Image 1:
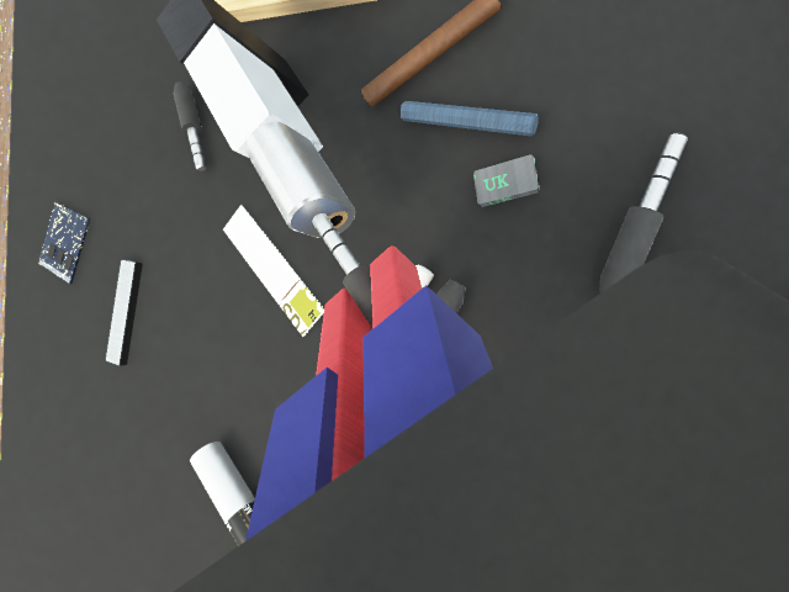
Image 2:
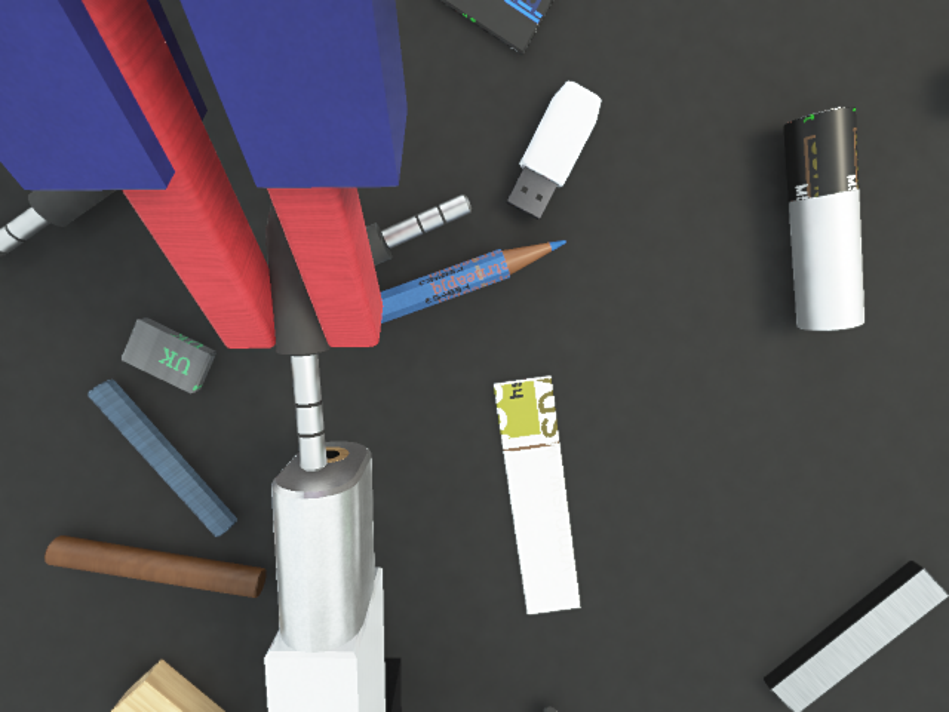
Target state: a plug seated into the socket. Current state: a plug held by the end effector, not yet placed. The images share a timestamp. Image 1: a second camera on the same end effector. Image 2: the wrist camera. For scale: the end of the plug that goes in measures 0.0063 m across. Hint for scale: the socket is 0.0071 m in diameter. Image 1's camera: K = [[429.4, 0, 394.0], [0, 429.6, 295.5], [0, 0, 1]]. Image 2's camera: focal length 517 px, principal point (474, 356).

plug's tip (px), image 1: (318, 217)
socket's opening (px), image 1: (335, 221)
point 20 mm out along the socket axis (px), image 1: (357, 257)
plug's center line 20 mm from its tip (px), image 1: (343, 255)
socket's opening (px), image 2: (326, 454)
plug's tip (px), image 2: (314, 468)
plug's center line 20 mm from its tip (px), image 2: (307, 390)
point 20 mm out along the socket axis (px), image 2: (323, 384)
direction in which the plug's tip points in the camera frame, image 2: [0.03, 0.98, 0.18]
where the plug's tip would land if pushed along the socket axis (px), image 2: (314, 473)
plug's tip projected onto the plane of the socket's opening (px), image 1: (316, 214)
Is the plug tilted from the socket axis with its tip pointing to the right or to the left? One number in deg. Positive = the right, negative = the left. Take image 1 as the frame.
-2
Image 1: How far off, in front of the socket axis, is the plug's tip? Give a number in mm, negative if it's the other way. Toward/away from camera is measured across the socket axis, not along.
11
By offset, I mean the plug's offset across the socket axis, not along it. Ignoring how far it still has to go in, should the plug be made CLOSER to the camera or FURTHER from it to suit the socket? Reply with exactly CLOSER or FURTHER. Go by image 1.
FURTHER
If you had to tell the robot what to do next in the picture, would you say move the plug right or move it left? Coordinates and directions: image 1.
I'd say move it right.
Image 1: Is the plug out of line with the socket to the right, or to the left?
left
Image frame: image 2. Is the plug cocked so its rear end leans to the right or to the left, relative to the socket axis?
left
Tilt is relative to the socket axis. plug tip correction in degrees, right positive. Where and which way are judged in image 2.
-2
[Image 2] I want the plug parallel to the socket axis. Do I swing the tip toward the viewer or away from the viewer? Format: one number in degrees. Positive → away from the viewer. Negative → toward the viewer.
1
